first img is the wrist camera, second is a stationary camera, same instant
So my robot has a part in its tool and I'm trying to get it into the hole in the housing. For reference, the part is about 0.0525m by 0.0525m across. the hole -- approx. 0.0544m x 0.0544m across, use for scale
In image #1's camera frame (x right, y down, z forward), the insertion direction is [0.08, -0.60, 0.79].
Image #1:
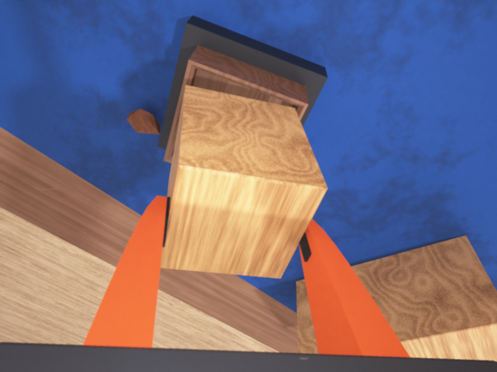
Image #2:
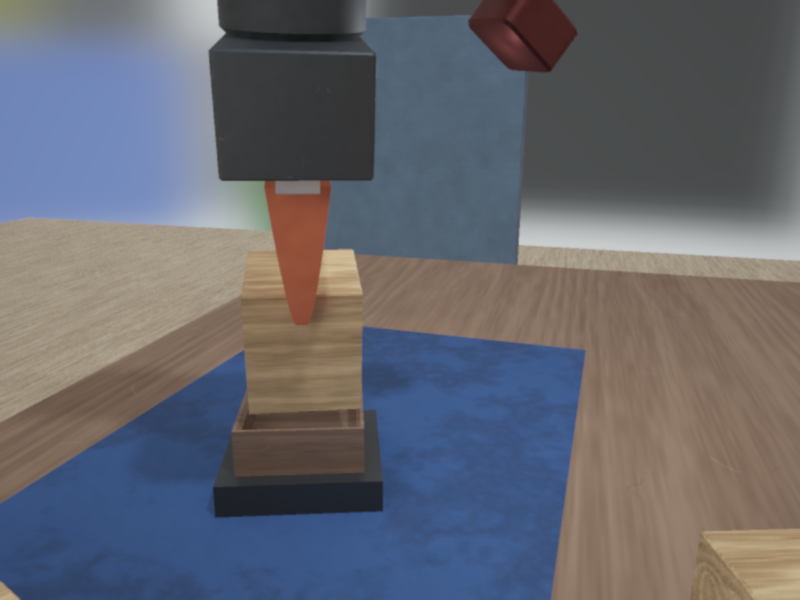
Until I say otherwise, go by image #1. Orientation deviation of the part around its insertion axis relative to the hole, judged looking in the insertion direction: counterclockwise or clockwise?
counterclockwise

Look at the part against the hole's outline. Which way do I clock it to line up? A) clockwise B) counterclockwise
A

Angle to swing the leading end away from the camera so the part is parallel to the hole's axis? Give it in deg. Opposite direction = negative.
0

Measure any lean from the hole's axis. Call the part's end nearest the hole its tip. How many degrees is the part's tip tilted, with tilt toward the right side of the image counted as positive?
-11°

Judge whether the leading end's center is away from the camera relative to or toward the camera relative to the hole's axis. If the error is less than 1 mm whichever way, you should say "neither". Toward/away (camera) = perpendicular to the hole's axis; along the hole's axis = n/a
Toward
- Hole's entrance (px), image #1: x=230, y=134
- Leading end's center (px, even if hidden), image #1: x=228, y=142
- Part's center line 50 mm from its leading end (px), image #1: x=235, y=210
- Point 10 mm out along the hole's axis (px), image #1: x=228, y=144
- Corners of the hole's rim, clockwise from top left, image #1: x=194, y=69, x=298, y=108, x=260, y=187, x=170, y=157
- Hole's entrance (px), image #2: x=302, y=402
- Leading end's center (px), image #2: x=304, y=382
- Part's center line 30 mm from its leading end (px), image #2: x=303, y=330
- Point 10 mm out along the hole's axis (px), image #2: x=301, y=384
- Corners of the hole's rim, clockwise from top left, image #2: x=255, y=383, x=354, y=380, x=356, y=425, x=240, y=428
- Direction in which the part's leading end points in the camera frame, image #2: [-0.04, 0.90, 0.44]
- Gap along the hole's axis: 1.11 cm
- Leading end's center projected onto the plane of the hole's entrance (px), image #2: x=305, y=402
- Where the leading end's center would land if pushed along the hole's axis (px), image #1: x=231, y=132

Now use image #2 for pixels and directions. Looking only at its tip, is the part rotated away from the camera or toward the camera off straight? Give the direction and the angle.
Away from the camera, 11°

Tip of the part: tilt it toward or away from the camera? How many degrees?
Toward, 11°

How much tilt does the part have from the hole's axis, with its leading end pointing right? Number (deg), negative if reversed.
0
